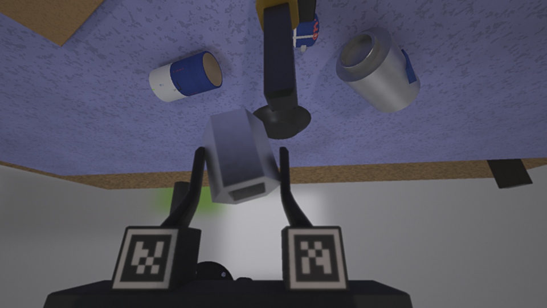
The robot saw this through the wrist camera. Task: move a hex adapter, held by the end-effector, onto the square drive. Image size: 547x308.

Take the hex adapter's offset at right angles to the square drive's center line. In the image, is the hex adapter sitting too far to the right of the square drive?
No

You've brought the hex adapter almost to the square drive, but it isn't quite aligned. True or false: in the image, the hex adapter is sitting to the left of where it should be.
True

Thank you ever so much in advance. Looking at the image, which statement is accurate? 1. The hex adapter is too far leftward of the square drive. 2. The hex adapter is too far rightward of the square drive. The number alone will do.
1

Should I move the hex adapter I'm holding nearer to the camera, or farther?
I should move it nearer.

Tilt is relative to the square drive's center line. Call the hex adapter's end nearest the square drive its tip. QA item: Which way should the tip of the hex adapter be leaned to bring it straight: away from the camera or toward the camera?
The tip should be leaned 7° toward the camera.

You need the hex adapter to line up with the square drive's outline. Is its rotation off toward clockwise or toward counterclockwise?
It's off toward clockwise.

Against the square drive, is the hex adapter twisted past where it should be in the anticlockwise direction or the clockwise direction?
clockwise

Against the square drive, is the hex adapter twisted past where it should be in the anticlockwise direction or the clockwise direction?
clockwise

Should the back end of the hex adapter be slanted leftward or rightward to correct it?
It should be slanted leftward.

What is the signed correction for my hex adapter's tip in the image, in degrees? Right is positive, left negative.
15°
